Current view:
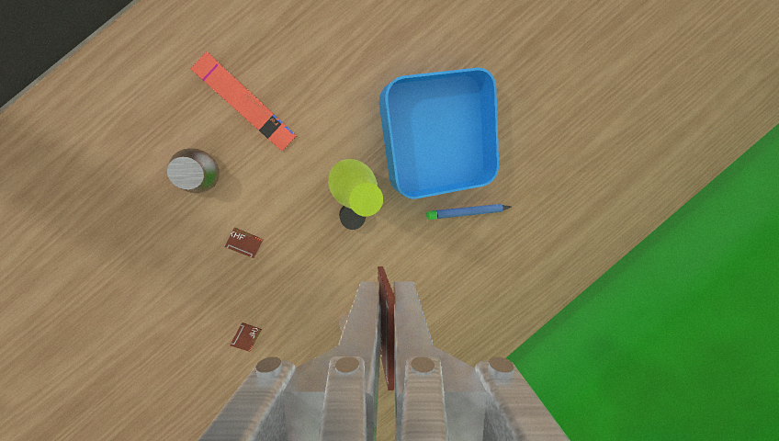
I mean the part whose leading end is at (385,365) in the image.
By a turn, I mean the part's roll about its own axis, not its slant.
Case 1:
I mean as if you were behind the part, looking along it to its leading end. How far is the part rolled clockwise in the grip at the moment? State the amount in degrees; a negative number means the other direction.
-9
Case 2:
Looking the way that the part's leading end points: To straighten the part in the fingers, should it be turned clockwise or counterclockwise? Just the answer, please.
Clockwise
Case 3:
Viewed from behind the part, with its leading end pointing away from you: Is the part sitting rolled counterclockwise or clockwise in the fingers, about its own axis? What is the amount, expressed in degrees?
9° counterclockwise
